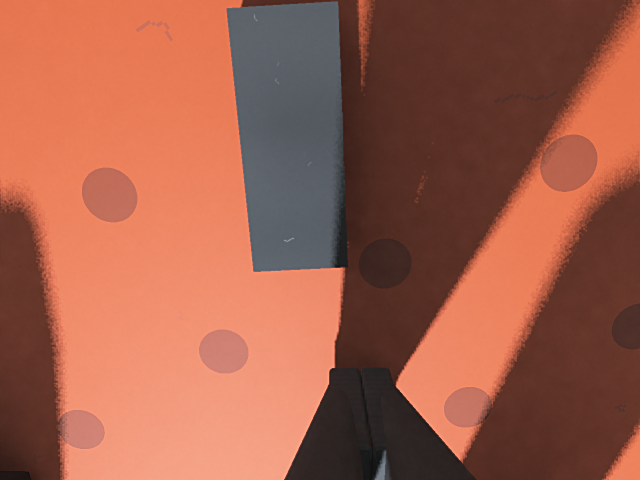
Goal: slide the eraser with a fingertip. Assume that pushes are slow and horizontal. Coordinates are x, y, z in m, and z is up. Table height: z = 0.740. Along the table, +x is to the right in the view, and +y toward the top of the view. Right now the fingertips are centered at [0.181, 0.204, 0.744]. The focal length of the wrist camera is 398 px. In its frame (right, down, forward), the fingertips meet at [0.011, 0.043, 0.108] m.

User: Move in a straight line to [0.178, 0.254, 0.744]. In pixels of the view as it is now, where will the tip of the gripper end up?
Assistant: [354, 219]

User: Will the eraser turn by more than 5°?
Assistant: Yes

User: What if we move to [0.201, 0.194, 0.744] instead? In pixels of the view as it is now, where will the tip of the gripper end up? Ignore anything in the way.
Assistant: [432, 429]

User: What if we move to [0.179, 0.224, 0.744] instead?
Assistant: [355, 333]
